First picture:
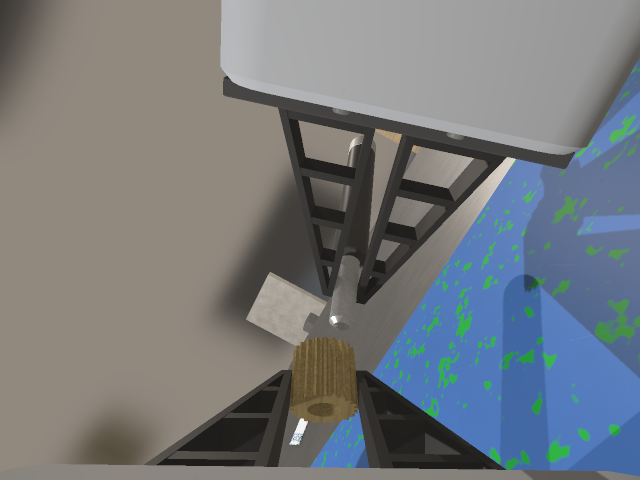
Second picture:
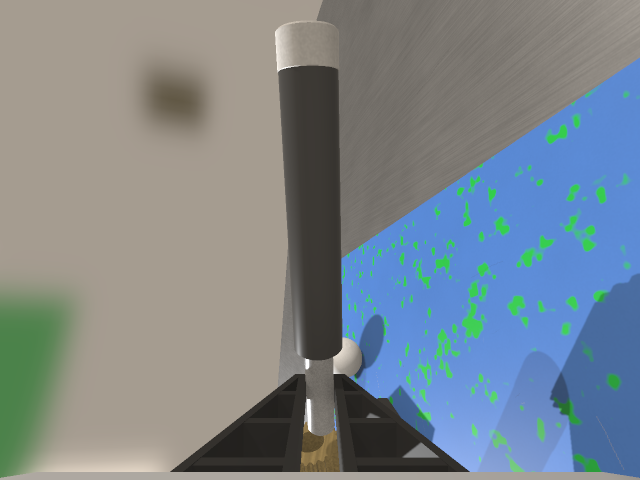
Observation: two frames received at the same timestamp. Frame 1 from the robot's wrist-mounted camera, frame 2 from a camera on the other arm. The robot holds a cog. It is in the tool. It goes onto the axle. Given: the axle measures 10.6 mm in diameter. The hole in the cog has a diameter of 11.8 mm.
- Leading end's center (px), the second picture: [310, 441]
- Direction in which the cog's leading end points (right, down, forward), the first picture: [0.01, -0.67, 0.75]
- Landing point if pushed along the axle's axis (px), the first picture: [327, 329]
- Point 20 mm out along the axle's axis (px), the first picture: [335, 373]

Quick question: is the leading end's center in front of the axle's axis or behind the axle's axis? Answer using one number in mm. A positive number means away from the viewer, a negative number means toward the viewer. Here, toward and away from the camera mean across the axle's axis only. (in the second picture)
5.0

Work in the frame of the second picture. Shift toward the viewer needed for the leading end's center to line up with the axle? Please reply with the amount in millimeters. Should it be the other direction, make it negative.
5.0
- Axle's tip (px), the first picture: [341, 326]

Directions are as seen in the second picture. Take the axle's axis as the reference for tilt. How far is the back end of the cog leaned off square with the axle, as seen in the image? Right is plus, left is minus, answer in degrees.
6.9°

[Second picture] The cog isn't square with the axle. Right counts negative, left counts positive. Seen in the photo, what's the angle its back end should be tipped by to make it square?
6.9°

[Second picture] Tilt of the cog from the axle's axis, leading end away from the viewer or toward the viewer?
Away
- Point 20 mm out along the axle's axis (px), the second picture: [322, 468]
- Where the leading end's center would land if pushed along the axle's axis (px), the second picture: [309, 419]
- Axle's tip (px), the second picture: [321, 429]
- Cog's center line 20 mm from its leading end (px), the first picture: [323, 404]
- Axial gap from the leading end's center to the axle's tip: 10.9 mm
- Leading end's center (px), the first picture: [324, 353]
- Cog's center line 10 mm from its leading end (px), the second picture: [314, 462]

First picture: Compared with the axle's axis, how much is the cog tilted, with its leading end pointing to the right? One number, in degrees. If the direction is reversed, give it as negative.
-7.7
